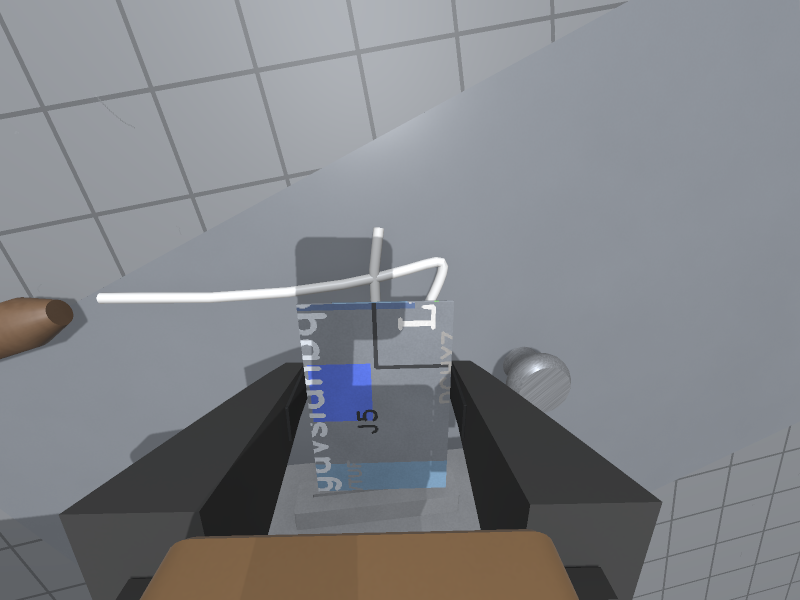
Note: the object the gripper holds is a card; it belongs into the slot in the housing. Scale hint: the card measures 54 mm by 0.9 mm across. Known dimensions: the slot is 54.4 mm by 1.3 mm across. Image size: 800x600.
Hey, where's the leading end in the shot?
x=382, y=488
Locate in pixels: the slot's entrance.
x=377, y=488
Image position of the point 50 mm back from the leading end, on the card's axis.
x=378, y=390
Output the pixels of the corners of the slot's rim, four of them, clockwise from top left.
x=315, y=494, x=437, y=481, x=438, y=483, x=315, y=497
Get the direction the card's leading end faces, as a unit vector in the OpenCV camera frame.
[0.01, 0.94, 0.33]
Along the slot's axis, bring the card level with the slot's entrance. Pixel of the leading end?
x=382, y=489
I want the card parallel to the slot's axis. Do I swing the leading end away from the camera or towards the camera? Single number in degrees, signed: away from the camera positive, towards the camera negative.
-1
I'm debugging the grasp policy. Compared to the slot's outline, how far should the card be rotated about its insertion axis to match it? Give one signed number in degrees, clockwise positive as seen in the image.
-5°
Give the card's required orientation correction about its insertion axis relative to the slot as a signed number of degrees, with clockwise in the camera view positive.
-5°
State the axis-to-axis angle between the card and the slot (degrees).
1°
